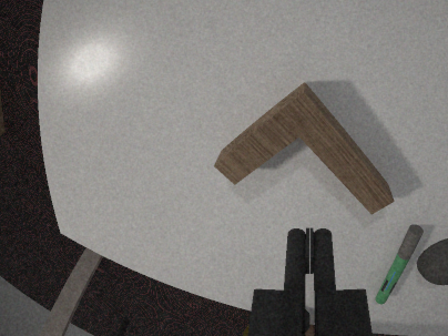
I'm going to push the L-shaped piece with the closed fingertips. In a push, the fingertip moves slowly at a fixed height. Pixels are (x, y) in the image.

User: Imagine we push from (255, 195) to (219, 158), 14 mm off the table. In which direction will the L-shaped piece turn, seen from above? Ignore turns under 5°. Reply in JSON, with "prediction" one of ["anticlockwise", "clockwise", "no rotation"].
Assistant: {"prediction": "clockwise"}
